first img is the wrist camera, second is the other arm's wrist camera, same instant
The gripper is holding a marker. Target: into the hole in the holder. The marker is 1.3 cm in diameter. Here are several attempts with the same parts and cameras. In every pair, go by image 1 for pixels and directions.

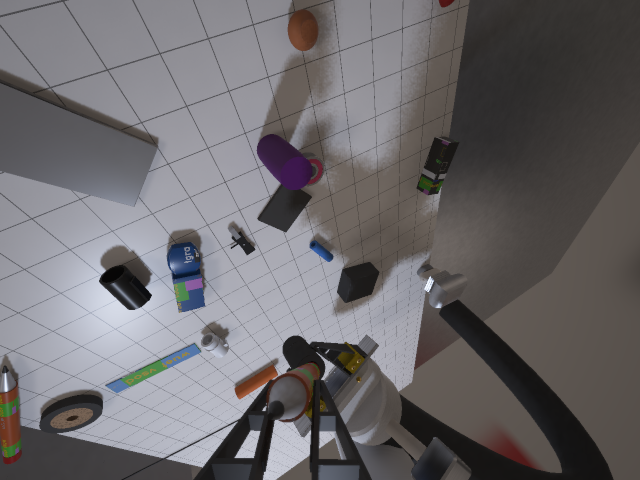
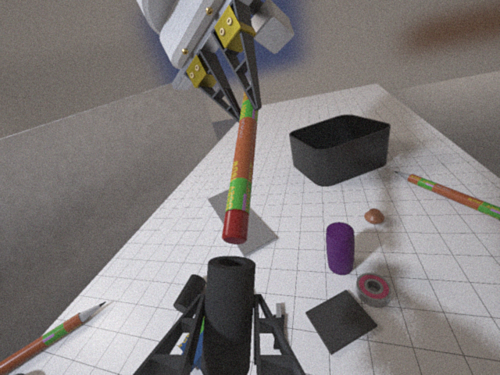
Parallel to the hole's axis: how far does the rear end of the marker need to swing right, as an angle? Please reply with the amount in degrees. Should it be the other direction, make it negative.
+20
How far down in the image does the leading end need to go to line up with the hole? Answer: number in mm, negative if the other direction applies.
+3.0
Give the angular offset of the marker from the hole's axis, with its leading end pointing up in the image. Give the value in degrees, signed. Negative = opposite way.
-21
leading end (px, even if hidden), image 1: [311, 372]
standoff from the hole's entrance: 9.2 mm

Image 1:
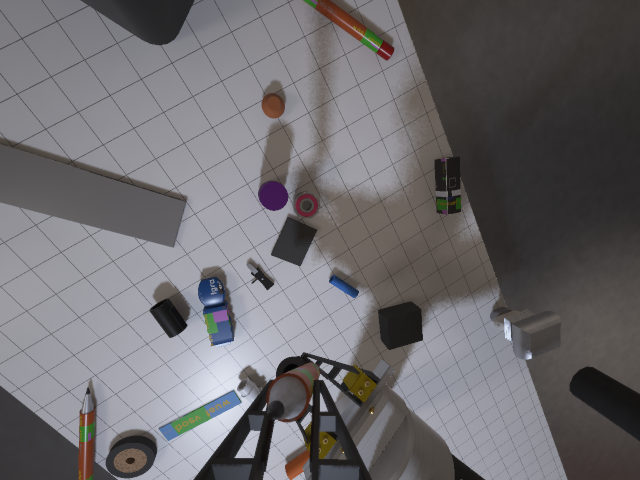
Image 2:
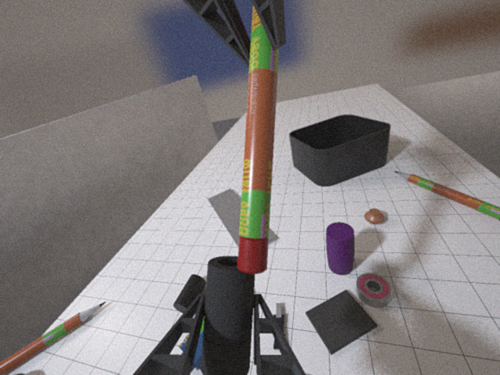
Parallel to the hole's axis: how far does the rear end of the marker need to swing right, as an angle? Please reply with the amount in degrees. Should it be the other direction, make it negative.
0
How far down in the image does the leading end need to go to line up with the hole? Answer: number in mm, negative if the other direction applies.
+1.1
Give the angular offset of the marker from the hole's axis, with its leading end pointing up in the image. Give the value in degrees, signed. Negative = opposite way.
0
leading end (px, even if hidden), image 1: [311, 372]
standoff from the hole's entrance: 0.2 mm

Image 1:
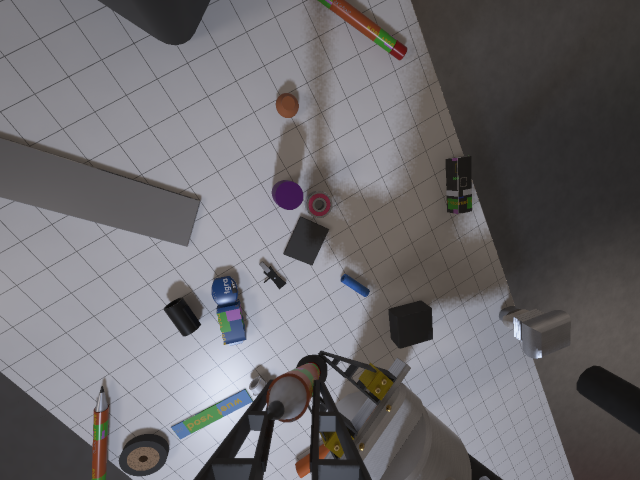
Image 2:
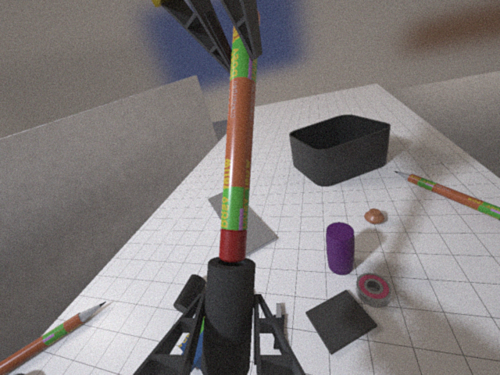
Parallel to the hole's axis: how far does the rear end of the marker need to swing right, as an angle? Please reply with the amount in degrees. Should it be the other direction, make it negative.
0
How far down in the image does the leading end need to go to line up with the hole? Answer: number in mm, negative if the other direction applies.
0.0
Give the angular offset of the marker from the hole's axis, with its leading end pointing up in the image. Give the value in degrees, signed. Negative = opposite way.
0
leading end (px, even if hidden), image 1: [311, 372]
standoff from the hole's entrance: 1.5 mm

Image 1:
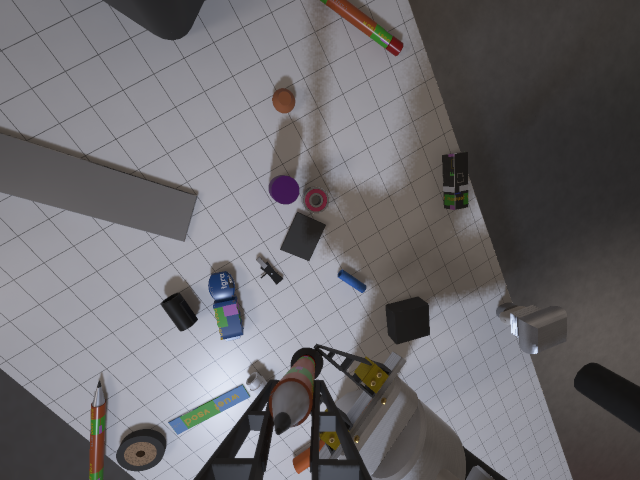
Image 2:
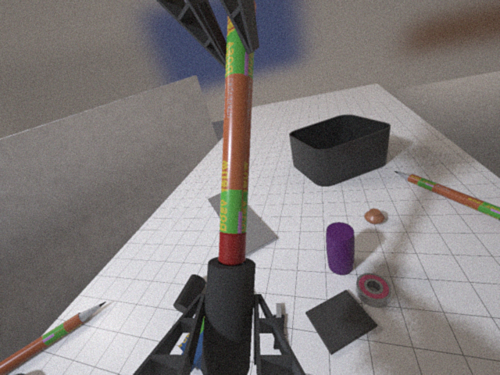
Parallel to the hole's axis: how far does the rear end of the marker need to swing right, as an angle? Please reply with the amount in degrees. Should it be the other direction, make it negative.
-2
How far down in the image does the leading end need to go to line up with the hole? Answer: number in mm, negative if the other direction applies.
-0.1
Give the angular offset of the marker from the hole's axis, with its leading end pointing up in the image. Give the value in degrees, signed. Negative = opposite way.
+3
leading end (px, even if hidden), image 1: [306, 364]
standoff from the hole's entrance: 0.5 mm

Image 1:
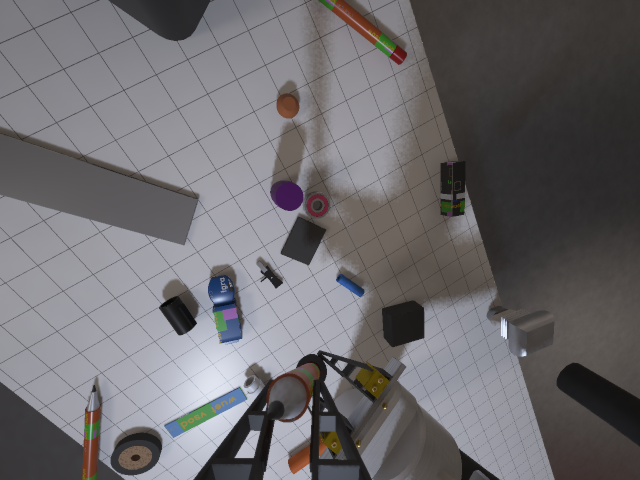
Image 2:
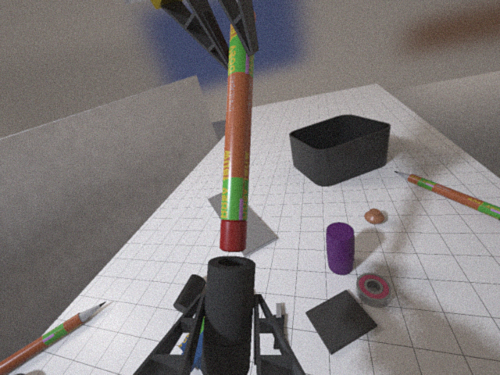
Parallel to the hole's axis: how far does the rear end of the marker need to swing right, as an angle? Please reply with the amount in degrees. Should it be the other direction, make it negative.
+2
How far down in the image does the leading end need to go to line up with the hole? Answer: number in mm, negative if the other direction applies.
0.0
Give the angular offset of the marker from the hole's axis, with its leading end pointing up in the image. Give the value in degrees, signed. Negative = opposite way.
-1
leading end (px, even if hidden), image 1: [311, 372]
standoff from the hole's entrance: 5.7 mm
